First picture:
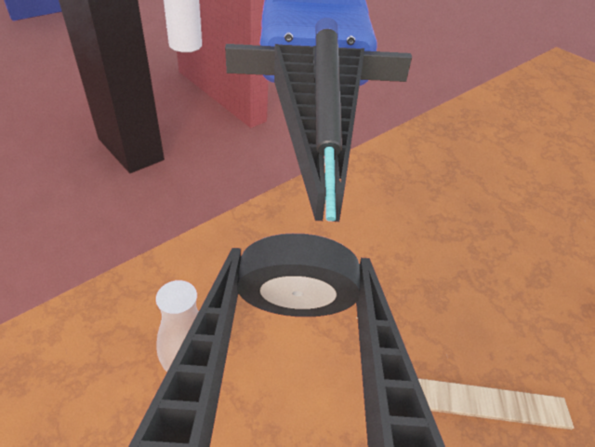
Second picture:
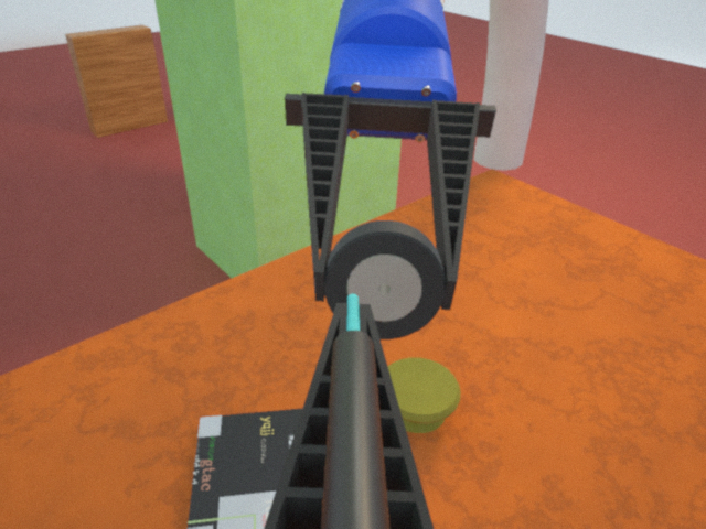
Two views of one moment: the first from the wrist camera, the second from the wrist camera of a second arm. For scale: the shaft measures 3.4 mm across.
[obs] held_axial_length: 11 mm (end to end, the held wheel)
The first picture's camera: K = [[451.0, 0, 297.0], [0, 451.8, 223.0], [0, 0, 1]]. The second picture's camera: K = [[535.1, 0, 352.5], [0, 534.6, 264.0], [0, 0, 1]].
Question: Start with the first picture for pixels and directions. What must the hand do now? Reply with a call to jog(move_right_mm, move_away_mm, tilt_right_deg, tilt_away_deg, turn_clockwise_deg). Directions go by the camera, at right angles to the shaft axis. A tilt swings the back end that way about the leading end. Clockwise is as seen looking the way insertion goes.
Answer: jog(10.8, -1.8, 2, 6, 0)
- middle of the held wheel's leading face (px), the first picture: [299, 263]
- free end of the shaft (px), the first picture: [330, 219]
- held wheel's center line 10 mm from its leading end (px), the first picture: [298, 290]
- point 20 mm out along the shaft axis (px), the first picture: [332, 271]
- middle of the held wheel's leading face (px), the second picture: [384, 289]
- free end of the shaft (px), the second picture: [352, 299]
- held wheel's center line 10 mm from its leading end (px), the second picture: [384, 276]
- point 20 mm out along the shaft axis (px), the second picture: [352, 275]
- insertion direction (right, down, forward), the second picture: [0.00, 0.33, -0.95]
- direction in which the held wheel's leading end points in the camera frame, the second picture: [-0.05, 0.41, -0.91]
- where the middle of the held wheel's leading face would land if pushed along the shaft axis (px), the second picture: [387, 309]
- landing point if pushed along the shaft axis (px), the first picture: [300, 221]
